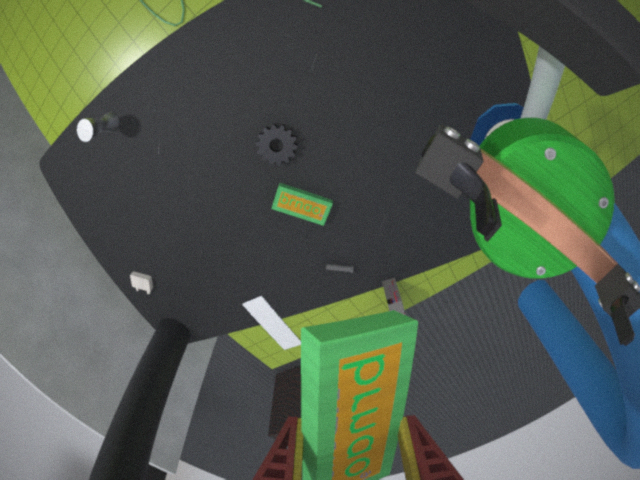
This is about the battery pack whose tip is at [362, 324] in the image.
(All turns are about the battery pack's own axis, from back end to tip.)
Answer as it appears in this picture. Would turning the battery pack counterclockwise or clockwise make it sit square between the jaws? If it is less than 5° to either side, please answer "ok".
Clockwise
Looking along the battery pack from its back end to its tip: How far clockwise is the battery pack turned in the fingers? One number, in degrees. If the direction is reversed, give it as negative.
26.7
